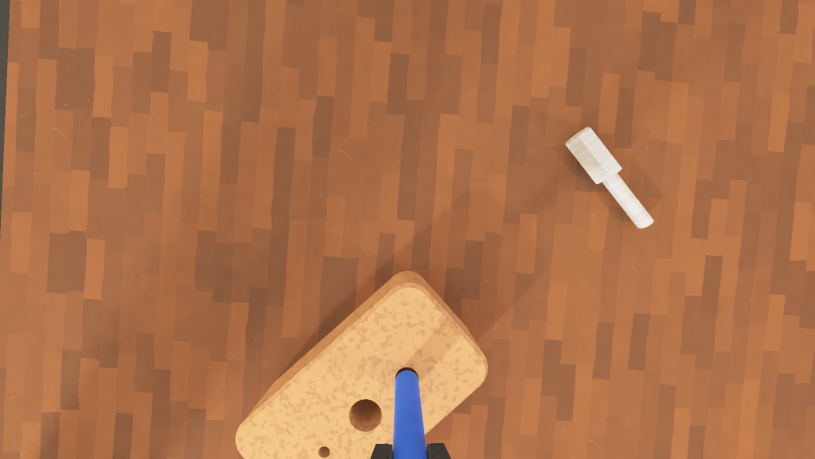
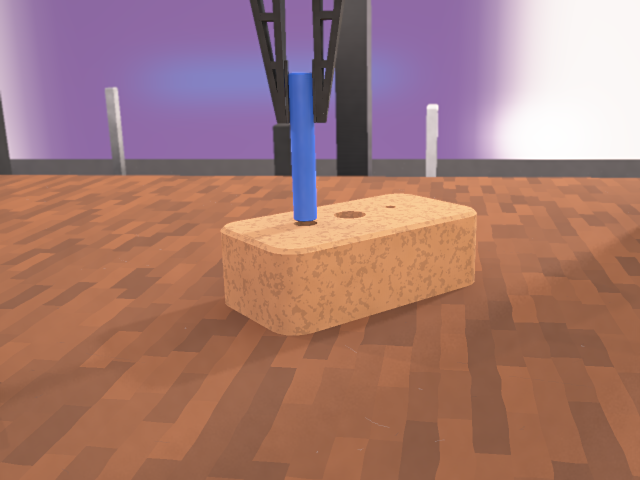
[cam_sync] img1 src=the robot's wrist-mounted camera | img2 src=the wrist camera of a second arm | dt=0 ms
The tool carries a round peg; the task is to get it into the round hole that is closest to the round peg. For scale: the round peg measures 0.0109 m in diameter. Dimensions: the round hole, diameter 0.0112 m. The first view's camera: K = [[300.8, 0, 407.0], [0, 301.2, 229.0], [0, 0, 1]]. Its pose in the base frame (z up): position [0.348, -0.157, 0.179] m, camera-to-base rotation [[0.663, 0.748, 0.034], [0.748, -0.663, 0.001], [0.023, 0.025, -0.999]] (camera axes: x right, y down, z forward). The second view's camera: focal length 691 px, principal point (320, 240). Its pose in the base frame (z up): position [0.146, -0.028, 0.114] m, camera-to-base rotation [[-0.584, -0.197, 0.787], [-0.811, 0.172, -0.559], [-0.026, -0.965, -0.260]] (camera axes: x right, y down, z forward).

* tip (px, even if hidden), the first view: (406, 381)
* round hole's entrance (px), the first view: (406, 378)
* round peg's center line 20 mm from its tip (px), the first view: (407, 407)
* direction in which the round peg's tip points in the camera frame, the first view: [-0.02, -0.02, 1.00]
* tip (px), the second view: (305, 219)
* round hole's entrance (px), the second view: (305, 223)
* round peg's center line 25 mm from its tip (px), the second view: (303, 166)
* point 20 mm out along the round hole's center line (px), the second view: (304, 181)
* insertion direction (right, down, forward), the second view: [0.03, 0.97, 0.26]
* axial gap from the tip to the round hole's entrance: 1.9 mm
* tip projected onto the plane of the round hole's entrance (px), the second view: (305, 223)
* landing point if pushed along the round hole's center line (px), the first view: (406, 379)
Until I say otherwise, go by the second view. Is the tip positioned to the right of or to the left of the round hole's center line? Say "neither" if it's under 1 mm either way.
neither
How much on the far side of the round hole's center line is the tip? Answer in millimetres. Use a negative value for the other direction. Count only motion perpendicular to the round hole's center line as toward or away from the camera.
0.1
